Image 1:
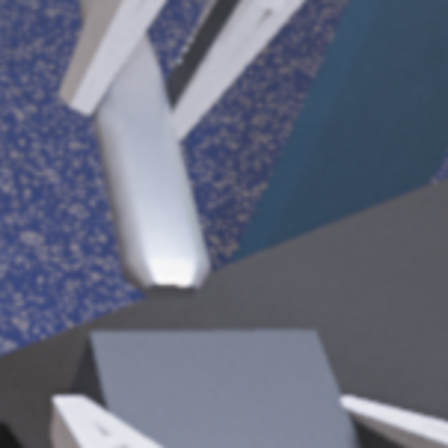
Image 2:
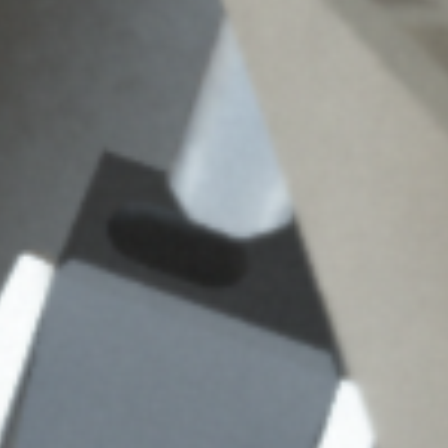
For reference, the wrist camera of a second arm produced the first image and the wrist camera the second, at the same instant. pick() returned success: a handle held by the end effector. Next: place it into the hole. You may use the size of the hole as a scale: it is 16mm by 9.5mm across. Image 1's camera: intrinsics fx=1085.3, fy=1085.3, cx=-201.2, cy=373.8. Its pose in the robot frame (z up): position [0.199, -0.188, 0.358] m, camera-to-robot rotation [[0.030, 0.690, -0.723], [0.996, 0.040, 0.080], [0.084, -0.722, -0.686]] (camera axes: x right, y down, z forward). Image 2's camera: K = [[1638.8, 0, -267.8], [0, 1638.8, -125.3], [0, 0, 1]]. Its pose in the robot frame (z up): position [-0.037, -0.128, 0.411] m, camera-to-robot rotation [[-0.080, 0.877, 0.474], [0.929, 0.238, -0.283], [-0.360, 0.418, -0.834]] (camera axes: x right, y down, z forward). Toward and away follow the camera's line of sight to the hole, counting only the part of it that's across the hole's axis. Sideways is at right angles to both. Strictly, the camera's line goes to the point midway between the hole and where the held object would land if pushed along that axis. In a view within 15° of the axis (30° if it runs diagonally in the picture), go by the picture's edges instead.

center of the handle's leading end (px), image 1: (170, 291)
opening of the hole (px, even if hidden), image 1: (154, 362)
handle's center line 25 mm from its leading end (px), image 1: (144, 173)
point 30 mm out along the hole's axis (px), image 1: (114, 216)
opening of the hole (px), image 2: (177, 244)
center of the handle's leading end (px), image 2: (220, 216)
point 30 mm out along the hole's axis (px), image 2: (230, 52)
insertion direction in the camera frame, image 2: [-0.02, 0.80, 0.60]
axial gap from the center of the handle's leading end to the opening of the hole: 11 mm
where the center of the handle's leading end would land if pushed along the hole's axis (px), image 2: (201, 279)
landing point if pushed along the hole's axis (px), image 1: (186, 346)

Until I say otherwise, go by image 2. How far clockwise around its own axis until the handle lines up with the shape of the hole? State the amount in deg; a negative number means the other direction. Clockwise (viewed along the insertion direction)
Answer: 1.0

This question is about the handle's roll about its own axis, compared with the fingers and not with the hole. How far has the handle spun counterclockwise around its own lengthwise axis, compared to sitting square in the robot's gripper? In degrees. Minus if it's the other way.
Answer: -24.9

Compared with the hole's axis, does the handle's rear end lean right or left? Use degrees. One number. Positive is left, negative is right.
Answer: -2.7

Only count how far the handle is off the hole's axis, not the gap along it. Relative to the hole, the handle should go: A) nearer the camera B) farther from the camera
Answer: B

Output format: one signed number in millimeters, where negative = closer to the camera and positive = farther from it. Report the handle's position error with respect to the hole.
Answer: -4

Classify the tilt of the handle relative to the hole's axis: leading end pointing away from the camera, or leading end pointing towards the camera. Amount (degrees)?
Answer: away, 1.1 degrees

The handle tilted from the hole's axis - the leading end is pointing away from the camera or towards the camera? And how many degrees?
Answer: away, 1.1 degrees

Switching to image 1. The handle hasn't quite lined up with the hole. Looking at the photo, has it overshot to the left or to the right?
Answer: It has overshot to the right.

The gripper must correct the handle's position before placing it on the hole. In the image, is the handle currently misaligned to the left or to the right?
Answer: To the right

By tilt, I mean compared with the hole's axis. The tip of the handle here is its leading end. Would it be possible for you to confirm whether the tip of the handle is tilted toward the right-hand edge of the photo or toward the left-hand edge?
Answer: It is tilted toward the left-hand edge.

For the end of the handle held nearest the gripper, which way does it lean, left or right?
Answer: right
